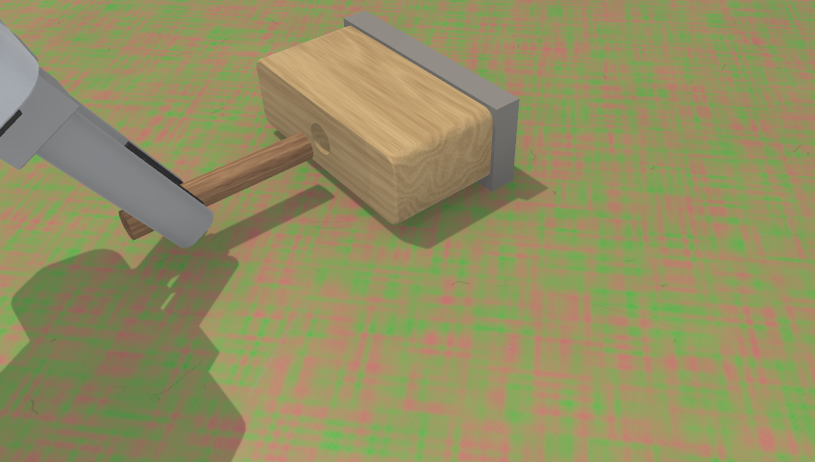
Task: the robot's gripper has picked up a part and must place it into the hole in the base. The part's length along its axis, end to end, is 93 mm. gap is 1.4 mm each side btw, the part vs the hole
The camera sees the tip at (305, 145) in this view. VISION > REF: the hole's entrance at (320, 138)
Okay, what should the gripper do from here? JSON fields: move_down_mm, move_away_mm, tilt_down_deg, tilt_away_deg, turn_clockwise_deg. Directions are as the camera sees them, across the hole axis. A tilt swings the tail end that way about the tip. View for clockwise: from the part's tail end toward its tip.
{"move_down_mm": 0.0, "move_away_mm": 0.0, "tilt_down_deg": 0, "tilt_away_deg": 0, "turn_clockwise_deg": 0}
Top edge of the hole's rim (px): (313, 123)
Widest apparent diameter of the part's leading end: 29 px
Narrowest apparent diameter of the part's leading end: 11 px
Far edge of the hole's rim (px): (314, 141)
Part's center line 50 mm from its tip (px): (214, 186)
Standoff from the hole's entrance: 9 mm
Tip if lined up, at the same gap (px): (305, 145)
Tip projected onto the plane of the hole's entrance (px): (320, 138)
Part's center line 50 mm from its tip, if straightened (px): (214, 186)
